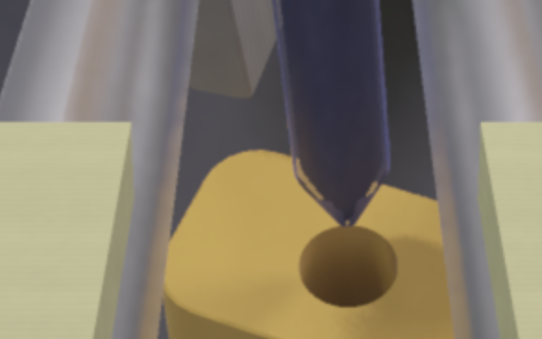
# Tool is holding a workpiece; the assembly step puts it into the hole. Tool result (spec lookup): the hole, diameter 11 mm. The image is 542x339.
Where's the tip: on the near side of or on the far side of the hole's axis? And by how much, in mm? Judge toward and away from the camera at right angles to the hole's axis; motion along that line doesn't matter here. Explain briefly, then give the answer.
Tip at [347, 217], hole at [348, 265]
Gap along the axis ≈ 6.9 mm
Pushed straight in, it lands at [348, 255]
Its miss has a component of 9.7 px to the far side
Scale that way ≈ 7.52 px/mm
Offset = 9.7 / 7.52 = 1.3 mm
Answer: Far side, 1.3 mm
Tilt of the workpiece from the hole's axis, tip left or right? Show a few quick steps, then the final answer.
Tip at [347, 217]
30 mm back along its center line: [328, 26]
If it were straight, that would be at [340, 25]
The difference has a component of 12.6 px left
At about 10.28 px/mm, that's 12.6 / 10.28 = 1.2 mm
Its rear end leans asin(1.2 / 30) = 2° that way, so its tip points right
Answer: Right
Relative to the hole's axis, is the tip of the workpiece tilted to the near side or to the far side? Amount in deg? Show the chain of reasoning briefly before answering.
If it were straight, the workpiece would be seen about 37° from end-on
It's seen about 37° from end-on
Its rear end leans 37 - 37 = 0°
Answer: 0°
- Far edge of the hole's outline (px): [347, 225]
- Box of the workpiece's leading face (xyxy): [335, 207, 358, 227]
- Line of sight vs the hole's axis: 36°
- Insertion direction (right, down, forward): [0.04, 0.75, 0.66]
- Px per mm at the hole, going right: 9.1
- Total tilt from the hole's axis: 2°
